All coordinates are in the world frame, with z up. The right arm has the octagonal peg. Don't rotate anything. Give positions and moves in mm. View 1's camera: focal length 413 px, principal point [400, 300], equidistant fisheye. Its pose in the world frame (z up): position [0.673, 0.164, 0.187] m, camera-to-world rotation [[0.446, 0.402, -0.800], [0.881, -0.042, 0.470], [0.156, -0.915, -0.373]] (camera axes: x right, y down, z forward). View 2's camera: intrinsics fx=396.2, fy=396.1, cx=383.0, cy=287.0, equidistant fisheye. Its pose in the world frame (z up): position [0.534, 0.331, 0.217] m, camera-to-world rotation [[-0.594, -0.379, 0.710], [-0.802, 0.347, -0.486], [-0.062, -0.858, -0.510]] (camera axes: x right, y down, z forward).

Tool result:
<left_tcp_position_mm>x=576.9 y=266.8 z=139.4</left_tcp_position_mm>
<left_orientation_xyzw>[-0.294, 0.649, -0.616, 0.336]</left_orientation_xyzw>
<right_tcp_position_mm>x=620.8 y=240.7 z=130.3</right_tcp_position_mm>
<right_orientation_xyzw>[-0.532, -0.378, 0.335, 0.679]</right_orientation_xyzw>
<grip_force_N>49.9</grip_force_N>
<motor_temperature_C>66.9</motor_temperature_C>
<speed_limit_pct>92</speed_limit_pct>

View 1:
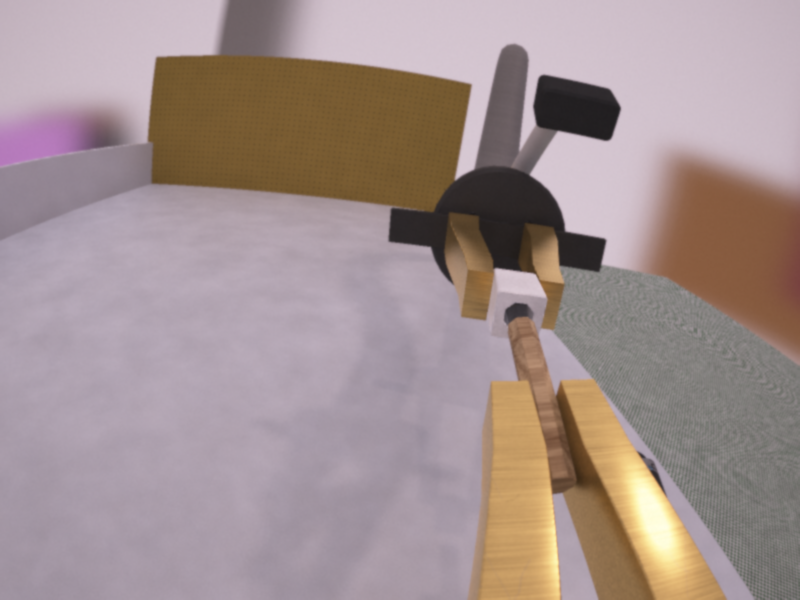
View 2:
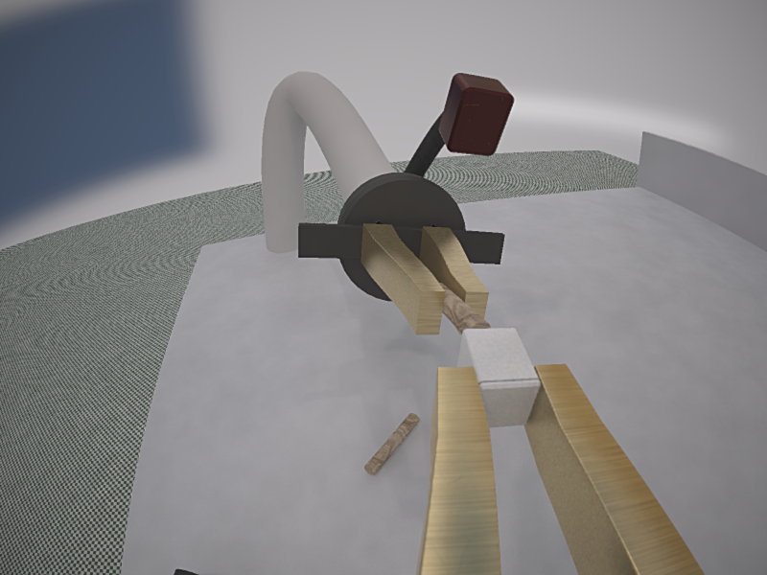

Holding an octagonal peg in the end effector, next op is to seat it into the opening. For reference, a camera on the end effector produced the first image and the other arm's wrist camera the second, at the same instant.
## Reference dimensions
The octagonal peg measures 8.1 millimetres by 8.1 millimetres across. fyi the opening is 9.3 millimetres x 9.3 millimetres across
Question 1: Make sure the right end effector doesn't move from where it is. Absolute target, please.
x=620.8 y=240.7 z=130.3

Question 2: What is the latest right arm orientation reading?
[-0.532, -0.378, 0.335, 0.679]

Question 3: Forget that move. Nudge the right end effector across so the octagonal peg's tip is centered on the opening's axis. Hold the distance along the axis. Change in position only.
x=0.1 y=0.1 z=0.0
